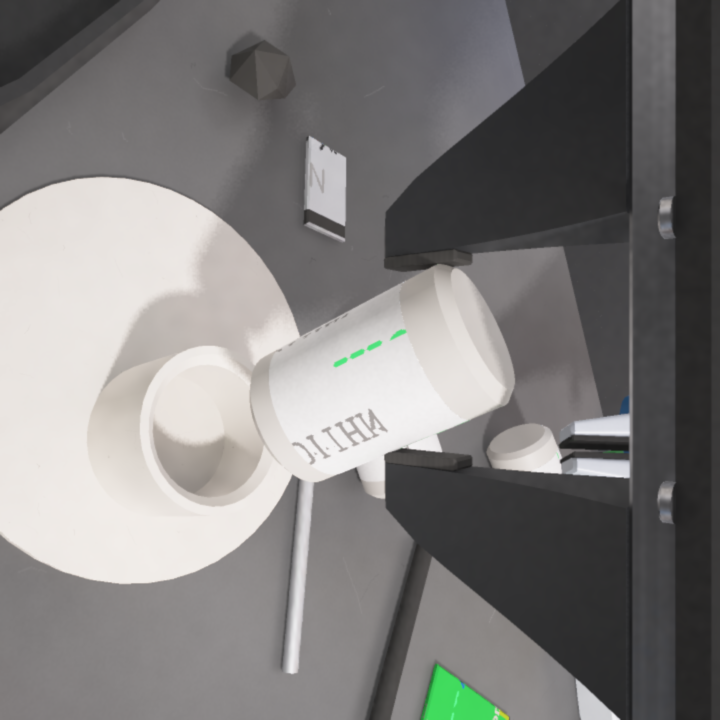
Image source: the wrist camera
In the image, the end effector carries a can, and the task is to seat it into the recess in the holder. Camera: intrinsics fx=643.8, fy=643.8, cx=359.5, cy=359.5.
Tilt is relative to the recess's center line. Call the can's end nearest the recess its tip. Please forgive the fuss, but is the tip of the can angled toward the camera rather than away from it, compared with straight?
Yes
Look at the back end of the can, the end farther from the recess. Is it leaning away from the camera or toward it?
Away
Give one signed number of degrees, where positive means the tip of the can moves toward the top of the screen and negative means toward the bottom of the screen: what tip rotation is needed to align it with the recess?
14
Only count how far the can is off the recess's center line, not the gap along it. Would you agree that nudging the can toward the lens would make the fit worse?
No
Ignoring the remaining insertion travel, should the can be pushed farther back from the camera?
No.
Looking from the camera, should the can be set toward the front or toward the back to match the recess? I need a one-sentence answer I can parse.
It should be set toward the front.
